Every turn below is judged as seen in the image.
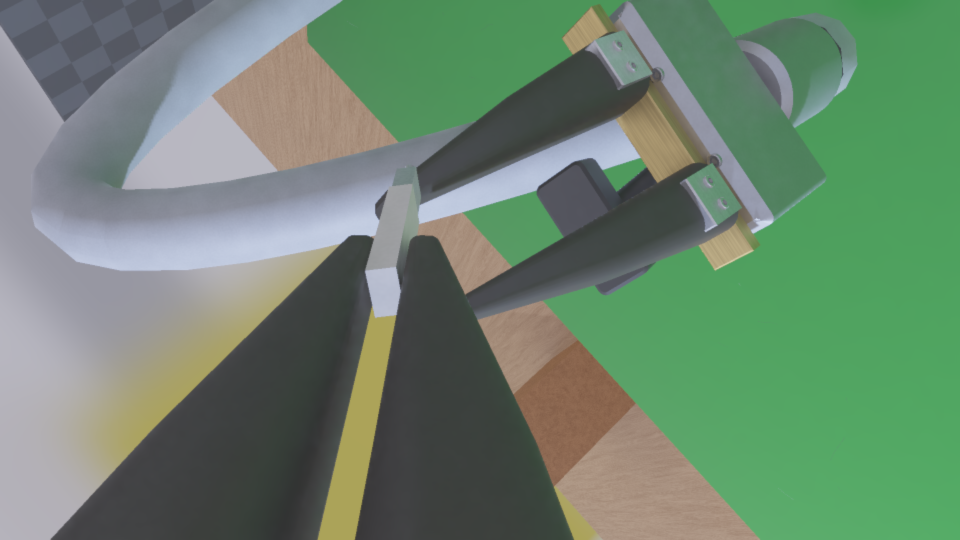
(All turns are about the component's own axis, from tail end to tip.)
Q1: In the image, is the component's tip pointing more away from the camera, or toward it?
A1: Away
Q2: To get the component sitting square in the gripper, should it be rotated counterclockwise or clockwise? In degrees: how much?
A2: Clockwise, 8°
